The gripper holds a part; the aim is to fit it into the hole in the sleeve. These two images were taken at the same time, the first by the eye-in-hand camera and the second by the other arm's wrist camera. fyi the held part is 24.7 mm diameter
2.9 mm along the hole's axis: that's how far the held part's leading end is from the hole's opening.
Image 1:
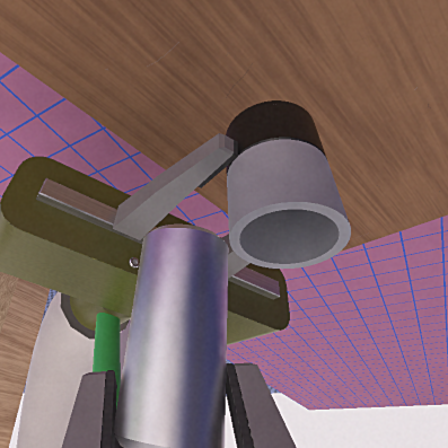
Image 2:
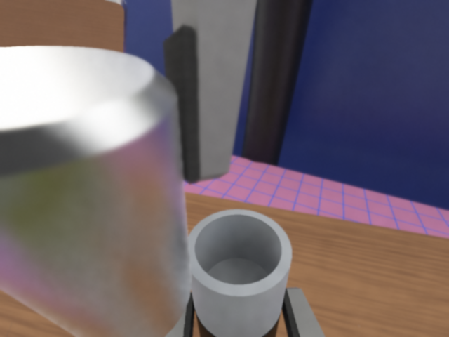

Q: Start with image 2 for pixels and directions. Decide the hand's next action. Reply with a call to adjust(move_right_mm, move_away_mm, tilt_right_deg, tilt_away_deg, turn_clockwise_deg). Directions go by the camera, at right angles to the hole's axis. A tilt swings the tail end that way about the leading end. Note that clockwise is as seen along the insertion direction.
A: adjust(27.9, 9.8, -3, 12, 0)
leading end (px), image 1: (185, 239)
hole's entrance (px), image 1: (287, 239)
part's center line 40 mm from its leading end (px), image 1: (171, 398)
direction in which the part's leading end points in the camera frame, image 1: [0.13, -0.84, 0.52]
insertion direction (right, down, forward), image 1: [0.12, -0.72, 0.68]
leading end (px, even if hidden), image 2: (140, 290)
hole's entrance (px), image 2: (237, 243)
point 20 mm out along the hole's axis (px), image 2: (238, 192)
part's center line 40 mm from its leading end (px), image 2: (75, 160)
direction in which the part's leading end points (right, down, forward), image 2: [-0.08, 0.75, 0.65]
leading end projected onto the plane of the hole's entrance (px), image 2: (143, 297)
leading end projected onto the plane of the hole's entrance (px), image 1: (186, 231)
